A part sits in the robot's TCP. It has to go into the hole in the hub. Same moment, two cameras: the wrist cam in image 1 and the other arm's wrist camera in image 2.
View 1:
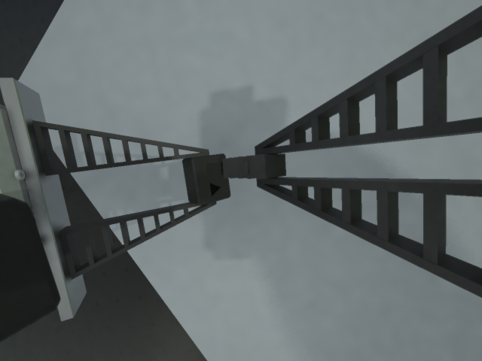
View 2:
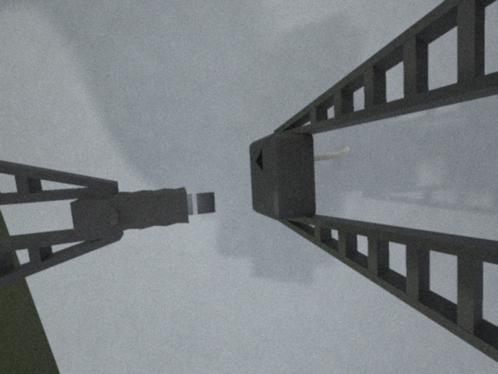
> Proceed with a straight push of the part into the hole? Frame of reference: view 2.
No. Twist the part 5 deg counterclockwise, as seen from its rear end. Shift the part 13.7 mm up in the image and 2.1 mm farther from the camera. Then push it straight in.
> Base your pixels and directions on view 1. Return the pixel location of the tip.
(224, 167)
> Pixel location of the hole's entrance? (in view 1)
(214, 188)
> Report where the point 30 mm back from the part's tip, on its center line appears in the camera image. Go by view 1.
(260, 166)
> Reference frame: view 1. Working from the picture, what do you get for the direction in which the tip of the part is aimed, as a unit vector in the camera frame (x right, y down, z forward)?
[-0.60, -0.02, 0.80]
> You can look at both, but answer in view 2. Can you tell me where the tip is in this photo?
(213, 201)
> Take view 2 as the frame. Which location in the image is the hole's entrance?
(259, 160)
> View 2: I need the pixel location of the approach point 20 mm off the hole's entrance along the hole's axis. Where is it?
(207, 162)
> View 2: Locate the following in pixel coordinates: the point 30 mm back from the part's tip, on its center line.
(116, 210)
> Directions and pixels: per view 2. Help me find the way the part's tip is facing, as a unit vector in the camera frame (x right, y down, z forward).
[0.95, -0.08, 0.32]
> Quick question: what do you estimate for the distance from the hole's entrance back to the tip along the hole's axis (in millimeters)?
19.1 mm
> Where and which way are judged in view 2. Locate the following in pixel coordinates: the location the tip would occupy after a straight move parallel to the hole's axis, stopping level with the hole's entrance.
(264, 196)
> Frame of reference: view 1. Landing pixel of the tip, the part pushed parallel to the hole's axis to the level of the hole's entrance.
(207, 168)
